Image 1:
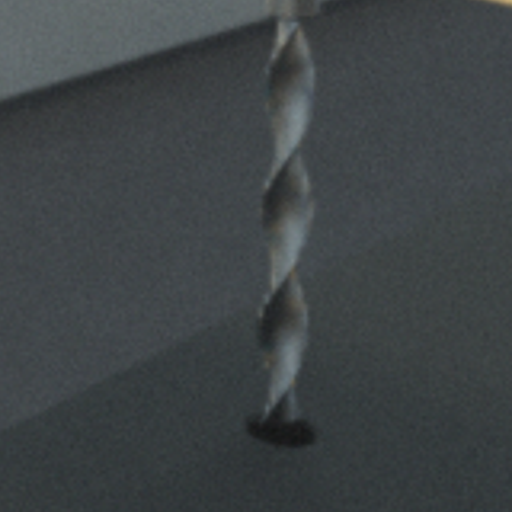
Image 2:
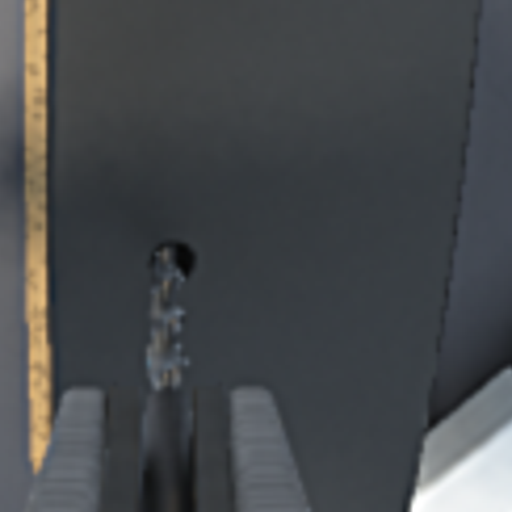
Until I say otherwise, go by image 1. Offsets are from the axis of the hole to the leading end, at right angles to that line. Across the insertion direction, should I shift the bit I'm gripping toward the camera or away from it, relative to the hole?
I should shift it toward the camera.
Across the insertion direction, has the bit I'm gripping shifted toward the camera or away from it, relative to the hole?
It has shifted away from the camera.
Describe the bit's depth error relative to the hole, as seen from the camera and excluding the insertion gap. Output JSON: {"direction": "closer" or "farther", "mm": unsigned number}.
{"direction": "farther", "mm": 1.0}
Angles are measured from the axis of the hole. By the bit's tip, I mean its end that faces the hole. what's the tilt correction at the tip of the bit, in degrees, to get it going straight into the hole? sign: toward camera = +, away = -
-4°
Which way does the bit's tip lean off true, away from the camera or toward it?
Toward
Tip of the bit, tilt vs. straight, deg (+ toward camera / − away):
4°
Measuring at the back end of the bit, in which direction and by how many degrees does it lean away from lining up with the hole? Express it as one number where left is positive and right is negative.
+7°
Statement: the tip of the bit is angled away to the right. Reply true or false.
true
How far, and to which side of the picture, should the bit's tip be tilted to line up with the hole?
7° to the left
